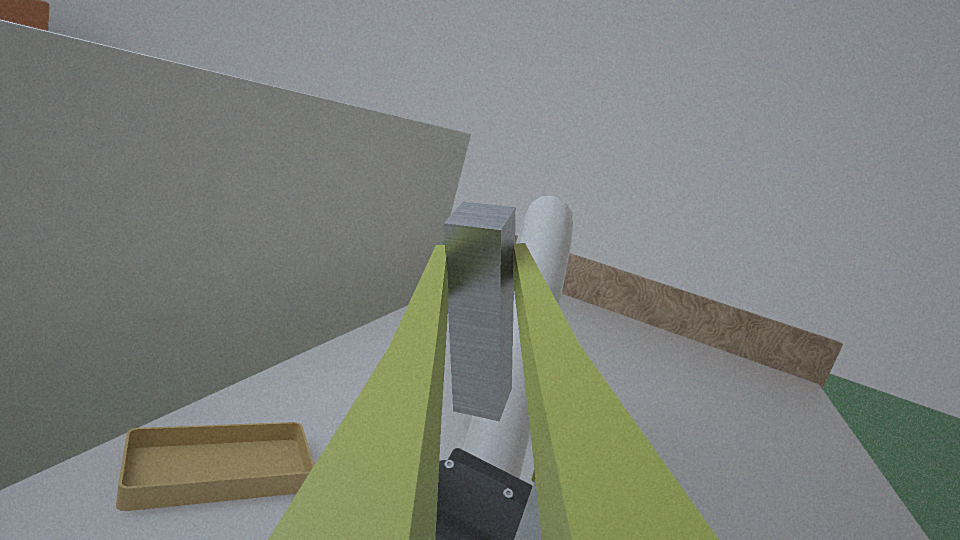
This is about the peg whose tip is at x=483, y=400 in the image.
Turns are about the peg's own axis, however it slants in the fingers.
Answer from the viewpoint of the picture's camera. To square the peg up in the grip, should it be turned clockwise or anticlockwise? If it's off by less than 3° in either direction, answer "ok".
Anticlockwise
